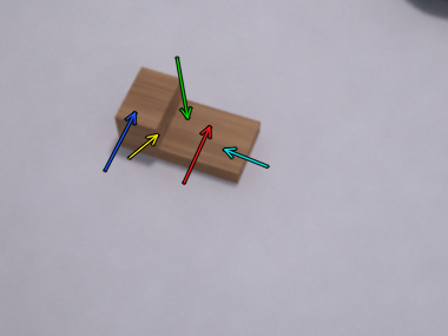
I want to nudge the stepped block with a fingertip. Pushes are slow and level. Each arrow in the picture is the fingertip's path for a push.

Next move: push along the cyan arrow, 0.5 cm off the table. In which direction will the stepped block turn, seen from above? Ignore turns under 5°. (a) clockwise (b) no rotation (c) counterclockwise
b

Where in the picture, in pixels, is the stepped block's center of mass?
(175, 124)

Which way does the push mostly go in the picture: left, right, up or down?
left
